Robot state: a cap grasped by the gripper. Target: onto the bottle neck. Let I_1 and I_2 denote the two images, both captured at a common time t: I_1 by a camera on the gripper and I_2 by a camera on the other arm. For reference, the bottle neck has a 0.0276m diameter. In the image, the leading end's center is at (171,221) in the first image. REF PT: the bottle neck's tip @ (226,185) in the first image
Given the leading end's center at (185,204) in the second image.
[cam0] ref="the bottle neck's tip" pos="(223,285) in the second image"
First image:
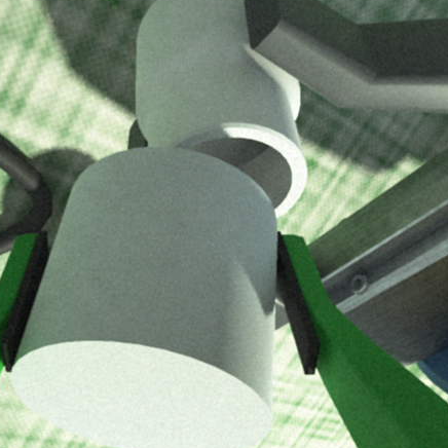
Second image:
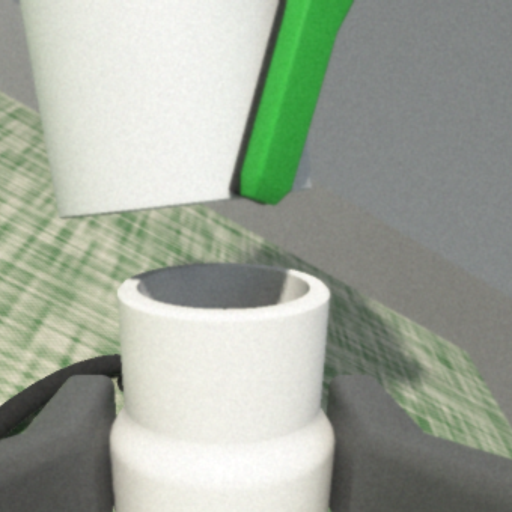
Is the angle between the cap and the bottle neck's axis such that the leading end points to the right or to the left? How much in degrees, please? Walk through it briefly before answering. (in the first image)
Leading end at (171,221)
30 mm back along its center line: (140,395)
If it were straight, that would be at (177,396)
The difference has a component of 37.2 px to the left
At about 7.62 px/mm, that's 37.2 / 7.62 = 4.9 mm
Its rear end leans asin(4.9 / 30) = 9° that way, so its leading end points to the right
So: right, 9°

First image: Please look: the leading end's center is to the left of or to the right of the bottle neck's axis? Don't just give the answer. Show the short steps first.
Leading end at (171,221), bottle neck at (226,185)
Gap along the axis ≈ 8.9 mm
Pushed straight on, it lands at (169,182)
Its miss has a component of 56.5 px to the left
Scale that way ≈ 5.78 px/mm
Offset = 56.5 / 5.78 = 9.8 mm
So: left

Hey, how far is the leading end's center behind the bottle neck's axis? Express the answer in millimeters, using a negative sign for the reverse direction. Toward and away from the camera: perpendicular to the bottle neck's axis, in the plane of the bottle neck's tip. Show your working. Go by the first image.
The first image: leading end at (171,221), bottle neck at (226,185)
The second image: leading end at (185,204), bottle neck at (223,285)
Let g be the gap along the axis, d the offset away from the first image's camera, and s the offset to the right in the first image
s ≈ -9.8 mm
In the first image it looks 4.7 mm out along the axis: 0.73 g + 0.69 d + 0.04 s = 4.7
In the second image it looks 10.6 mm out along the axis: 0.97 g - 0.17 d - 0.18 s = 10.6
Solving: g = 8.8 mm, d = -1.9 mm
So: -1.9

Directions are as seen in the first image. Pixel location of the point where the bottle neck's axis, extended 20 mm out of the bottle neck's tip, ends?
(238,280)

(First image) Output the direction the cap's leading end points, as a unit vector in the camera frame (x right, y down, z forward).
[0.17, -0.74, 0.65]

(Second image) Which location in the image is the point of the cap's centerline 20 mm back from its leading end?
(165,34)

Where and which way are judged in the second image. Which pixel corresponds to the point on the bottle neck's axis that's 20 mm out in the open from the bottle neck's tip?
(224,113)

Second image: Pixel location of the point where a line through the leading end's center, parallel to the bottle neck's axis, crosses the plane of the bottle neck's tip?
(186,270)

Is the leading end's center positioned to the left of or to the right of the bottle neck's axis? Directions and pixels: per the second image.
left

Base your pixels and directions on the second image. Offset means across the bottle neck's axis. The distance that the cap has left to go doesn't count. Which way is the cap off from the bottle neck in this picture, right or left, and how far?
Left, 5.0 mm
